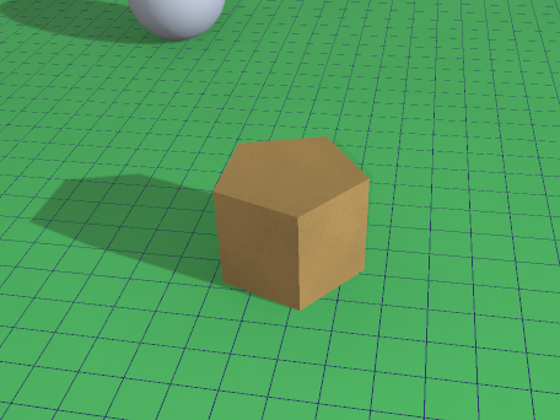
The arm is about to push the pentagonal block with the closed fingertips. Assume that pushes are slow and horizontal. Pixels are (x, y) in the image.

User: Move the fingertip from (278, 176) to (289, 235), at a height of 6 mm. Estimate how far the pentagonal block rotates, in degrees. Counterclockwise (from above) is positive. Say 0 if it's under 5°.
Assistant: 0
